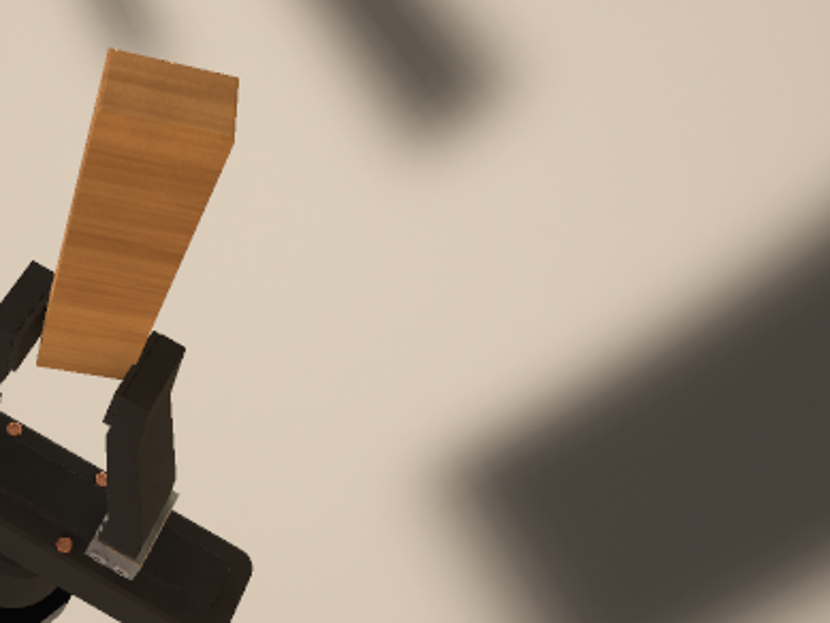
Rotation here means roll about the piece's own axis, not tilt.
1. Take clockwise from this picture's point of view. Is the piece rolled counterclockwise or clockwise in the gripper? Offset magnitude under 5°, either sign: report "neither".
counterclockwise
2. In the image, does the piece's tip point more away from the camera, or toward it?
toward
